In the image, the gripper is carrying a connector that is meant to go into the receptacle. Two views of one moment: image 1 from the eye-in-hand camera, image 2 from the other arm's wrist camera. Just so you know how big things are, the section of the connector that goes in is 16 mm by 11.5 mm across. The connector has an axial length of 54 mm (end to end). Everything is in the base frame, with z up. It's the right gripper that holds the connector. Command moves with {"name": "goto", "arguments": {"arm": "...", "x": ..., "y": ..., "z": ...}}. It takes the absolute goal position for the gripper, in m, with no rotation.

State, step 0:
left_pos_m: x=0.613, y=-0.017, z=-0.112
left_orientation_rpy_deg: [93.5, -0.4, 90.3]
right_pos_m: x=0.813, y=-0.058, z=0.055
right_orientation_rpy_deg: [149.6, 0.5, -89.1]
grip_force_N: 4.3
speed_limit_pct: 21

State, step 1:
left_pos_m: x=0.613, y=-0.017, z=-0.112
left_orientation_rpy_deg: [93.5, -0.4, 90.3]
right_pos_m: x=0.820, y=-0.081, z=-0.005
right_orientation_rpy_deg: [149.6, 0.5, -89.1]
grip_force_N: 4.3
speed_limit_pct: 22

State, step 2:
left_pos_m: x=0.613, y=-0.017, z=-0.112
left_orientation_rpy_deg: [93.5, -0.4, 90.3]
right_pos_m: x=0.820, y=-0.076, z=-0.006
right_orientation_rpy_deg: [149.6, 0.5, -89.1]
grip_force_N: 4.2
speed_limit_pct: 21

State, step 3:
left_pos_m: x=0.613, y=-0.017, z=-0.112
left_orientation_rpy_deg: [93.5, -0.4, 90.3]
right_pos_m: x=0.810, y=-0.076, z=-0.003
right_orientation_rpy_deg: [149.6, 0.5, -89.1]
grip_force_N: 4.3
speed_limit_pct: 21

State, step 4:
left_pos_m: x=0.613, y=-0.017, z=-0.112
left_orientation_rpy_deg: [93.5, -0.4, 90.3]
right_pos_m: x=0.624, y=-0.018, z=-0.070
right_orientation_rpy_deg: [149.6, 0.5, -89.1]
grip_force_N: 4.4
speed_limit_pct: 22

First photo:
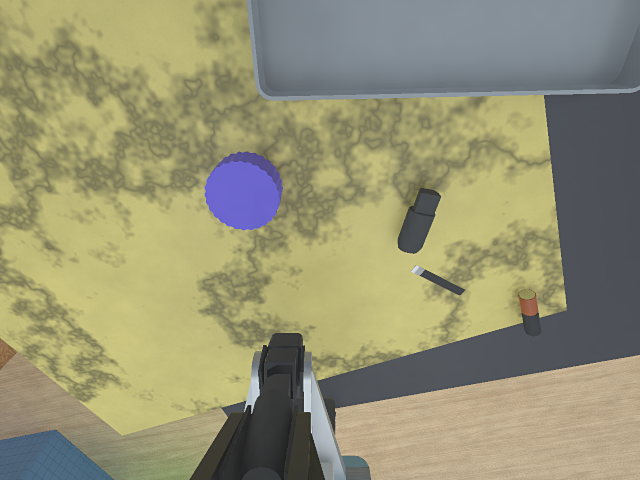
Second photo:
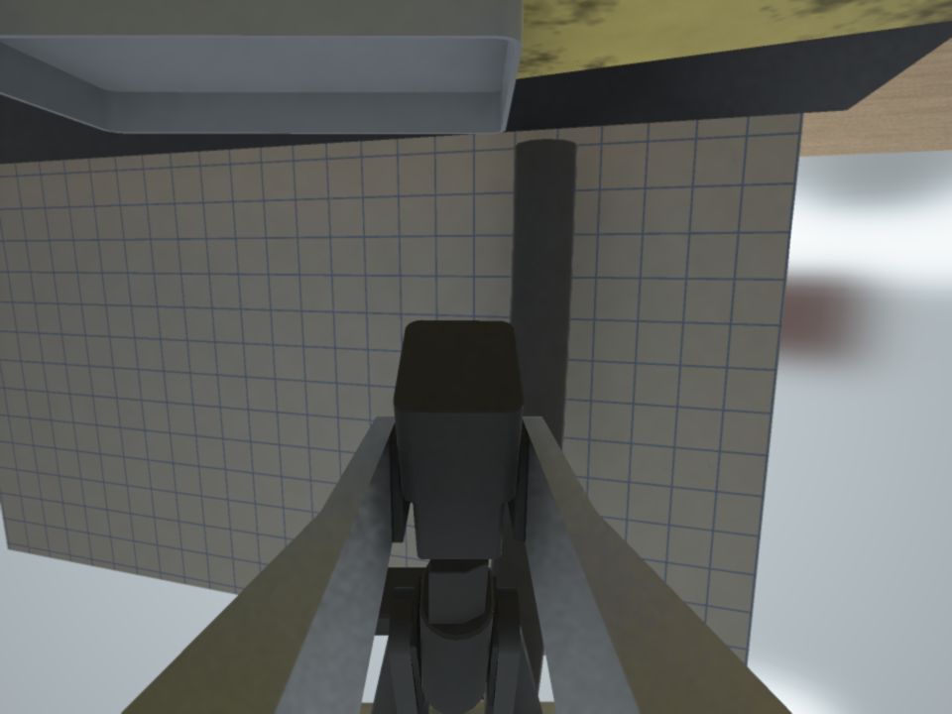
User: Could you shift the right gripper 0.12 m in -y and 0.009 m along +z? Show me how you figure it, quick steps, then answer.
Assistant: Now at x=0.624, y=-0.018, z=-0.070
Move by x=0.000, y=-0.120, z=0.009
x: 0.624 + 0.000 = 0.624
y: -0.018 - 0.120 = -0.138
z: -0.070 + 0.009 = -0.061
Final answer: {"name": "goto", "arguments": {"arm": "right", "x": 0.624, "y": -0.138, "z": -0.061}}
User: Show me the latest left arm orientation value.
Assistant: [93.5, -0.4, 90.3]
